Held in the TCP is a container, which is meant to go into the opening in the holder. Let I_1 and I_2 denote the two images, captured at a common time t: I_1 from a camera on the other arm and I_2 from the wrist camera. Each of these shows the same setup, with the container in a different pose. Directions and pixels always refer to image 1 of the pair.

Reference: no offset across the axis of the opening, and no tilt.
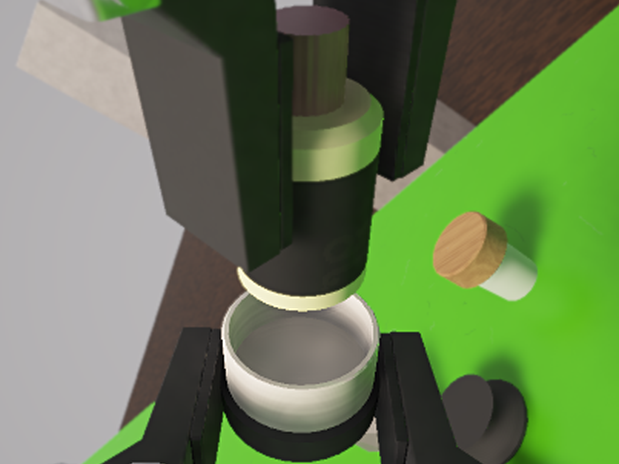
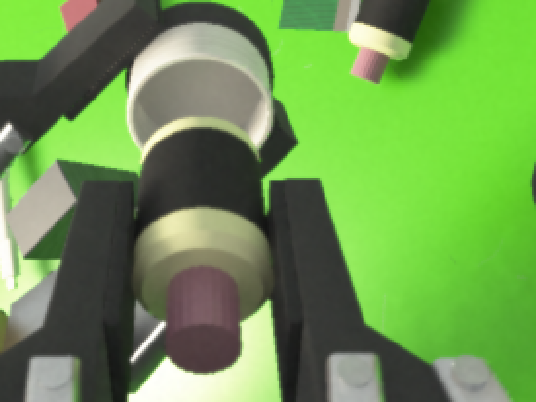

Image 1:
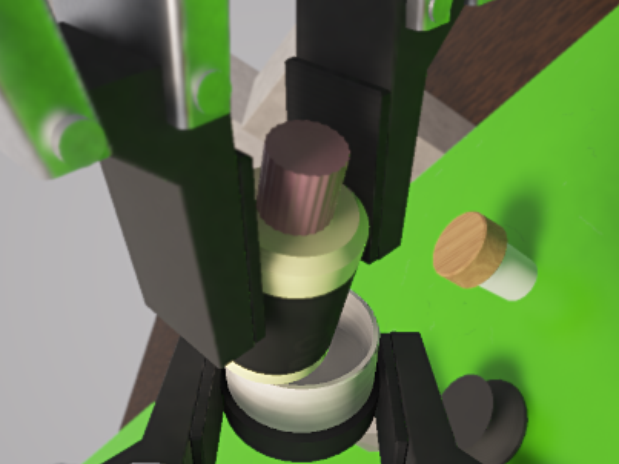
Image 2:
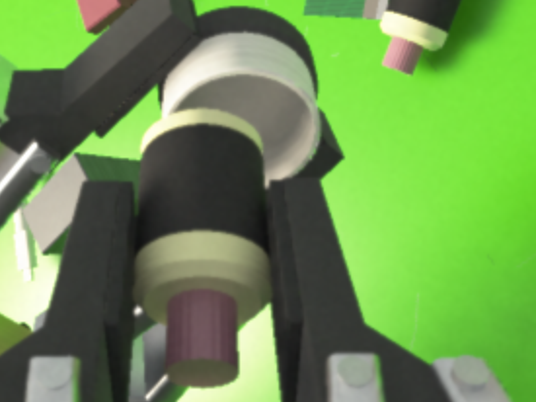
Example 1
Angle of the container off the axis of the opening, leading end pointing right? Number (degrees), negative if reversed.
-8

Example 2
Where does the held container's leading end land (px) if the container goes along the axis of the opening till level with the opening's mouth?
(269, 345)

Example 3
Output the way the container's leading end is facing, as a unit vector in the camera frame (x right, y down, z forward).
[-0.14, 0.63, 0.76]

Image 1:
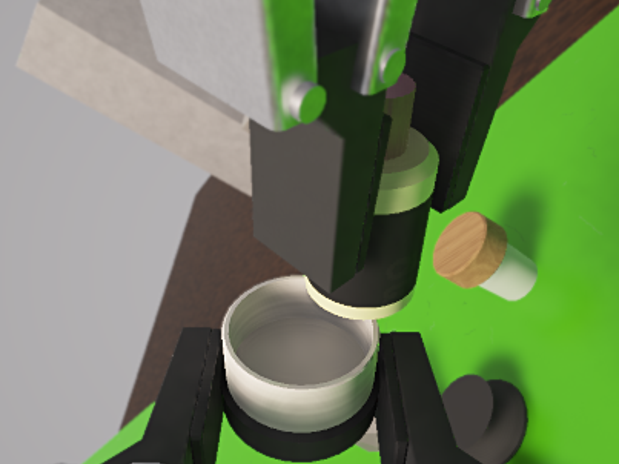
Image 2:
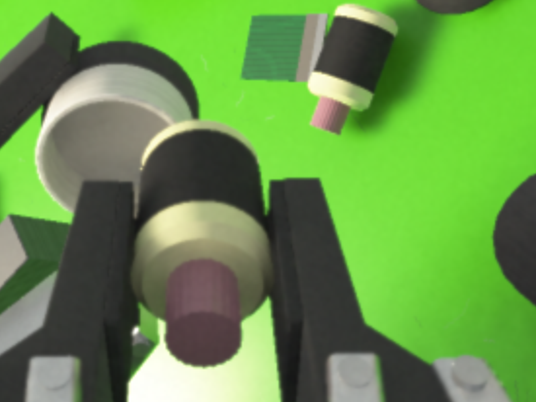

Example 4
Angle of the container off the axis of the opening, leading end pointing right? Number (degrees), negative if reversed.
0

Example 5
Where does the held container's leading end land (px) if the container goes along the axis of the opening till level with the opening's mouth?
(359, 287)

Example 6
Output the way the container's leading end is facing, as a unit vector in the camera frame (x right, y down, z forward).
[0.00, 0.75, 0.66]

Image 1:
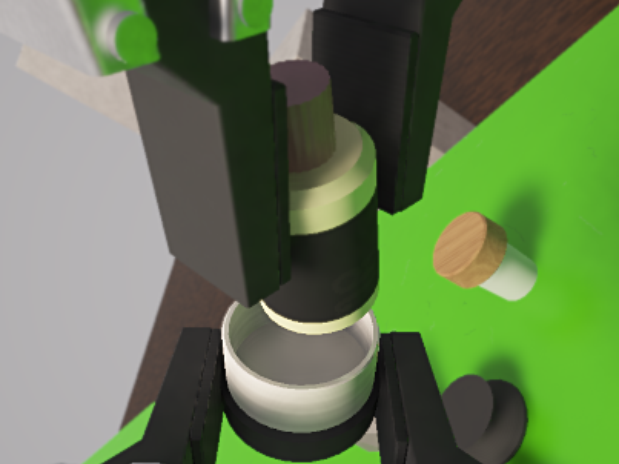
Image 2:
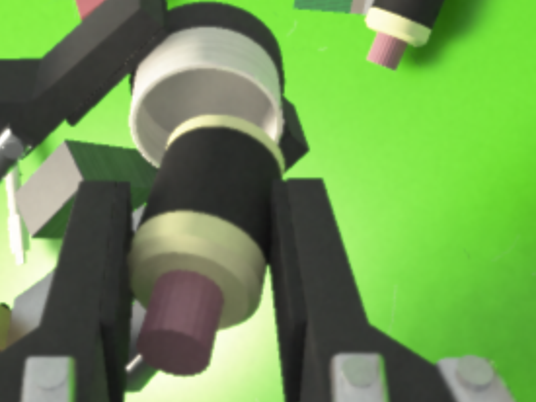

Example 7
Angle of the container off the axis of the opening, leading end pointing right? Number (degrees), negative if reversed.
7

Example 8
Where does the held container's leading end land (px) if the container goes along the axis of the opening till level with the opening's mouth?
(318, 319)

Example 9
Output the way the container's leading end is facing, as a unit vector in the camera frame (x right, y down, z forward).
[0.13, 0.65, 0.74]

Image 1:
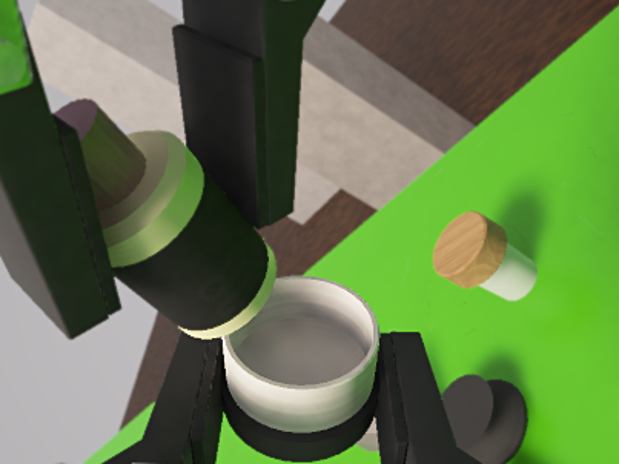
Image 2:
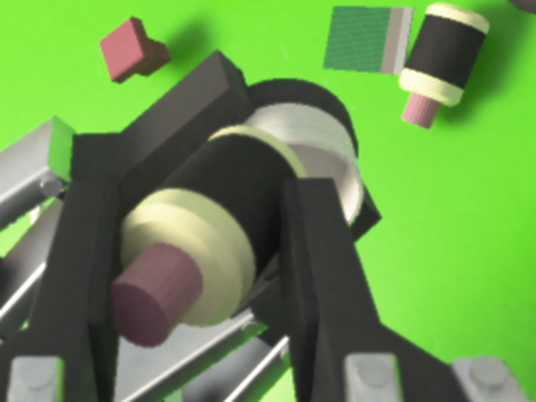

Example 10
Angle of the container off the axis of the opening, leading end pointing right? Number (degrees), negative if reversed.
26

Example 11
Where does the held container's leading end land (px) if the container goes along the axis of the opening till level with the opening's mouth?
(229, 315)

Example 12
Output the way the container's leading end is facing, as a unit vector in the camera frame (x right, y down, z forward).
[0.43, 0.52, 0.74]

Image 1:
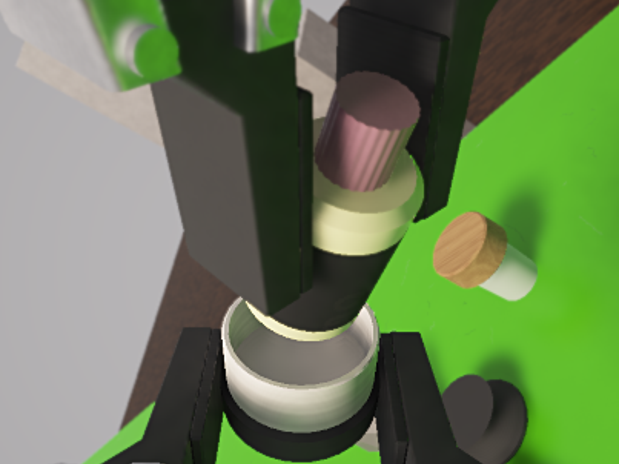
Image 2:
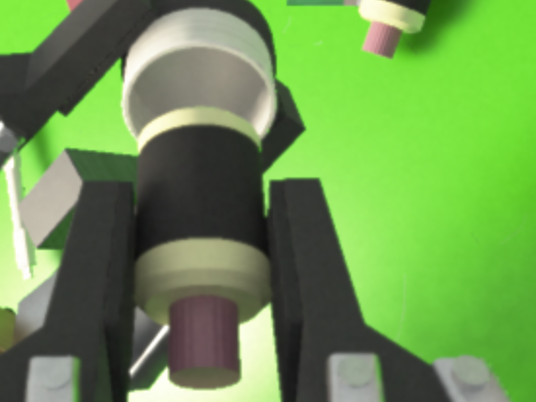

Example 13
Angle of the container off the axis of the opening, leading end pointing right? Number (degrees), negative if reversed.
-12

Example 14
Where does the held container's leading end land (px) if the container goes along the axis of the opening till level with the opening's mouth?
(299, 327)

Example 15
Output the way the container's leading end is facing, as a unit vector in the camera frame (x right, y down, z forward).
[-0.20, 0.58, 0.79]
